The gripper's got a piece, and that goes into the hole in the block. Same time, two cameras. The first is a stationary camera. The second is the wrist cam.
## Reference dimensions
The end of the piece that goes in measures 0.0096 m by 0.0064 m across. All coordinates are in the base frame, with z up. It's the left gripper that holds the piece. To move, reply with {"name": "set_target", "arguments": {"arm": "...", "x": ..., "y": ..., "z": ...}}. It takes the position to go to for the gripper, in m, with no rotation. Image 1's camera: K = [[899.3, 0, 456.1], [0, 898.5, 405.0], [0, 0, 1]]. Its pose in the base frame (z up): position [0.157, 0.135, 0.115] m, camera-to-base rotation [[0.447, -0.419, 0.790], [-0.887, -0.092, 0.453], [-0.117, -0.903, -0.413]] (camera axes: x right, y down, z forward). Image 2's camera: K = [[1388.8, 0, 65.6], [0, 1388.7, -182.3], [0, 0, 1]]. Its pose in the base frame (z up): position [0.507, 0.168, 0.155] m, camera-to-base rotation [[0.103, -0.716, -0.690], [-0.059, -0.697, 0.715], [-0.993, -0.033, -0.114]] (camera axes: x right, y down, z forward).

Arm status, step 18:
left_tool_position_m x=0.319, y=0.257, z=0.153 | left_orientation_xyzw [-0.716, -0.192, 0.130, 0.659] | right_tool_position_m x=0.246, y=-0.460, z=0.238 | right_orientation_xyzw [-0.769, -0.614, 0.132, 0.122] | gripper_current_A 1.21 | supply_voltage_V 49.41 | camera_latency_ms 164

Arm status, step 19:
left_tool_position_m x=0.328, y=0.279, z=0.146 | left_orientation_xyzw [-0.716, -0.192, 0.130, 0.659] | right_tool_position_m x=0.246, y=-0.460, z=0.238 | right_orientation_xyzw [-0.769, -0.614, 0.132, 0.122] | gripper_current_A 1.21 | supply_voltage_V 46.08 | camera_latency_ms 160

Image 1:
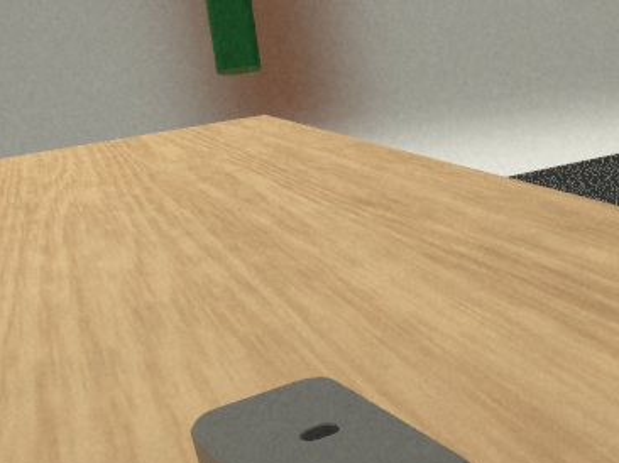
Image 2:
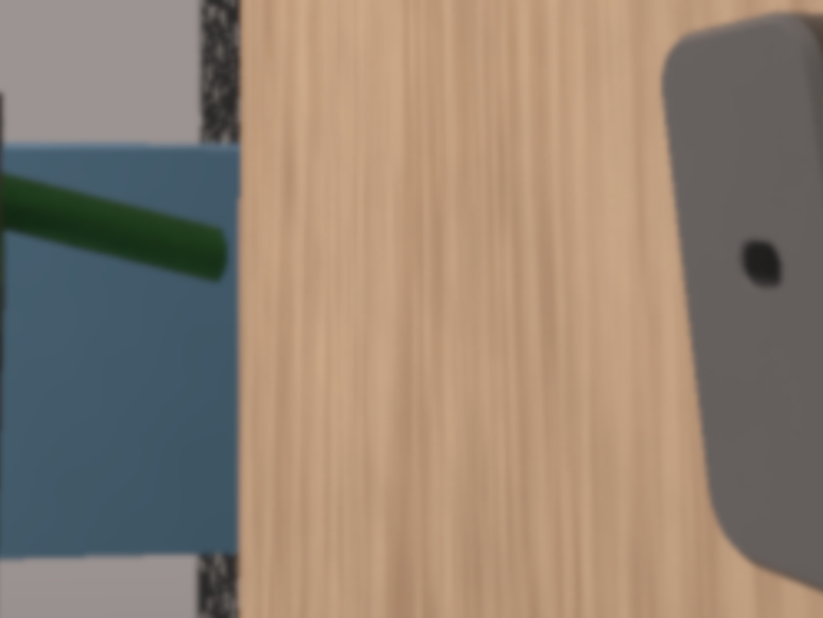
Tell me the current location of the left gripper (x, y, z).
x=0.328, y=0.279, z=0.146
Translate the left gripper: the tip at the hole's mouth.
{"name": "set_target", "arguments": {"arm": "left", "x": 0.328, "y": 0.277, "z": 0.060}}
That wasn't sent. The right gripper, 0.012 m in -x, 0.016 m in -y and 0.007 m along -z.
{"name": "set_target", "arguments": {"arm": "right", "x": 0.234, "y": -0.476, "z": 0.231}}
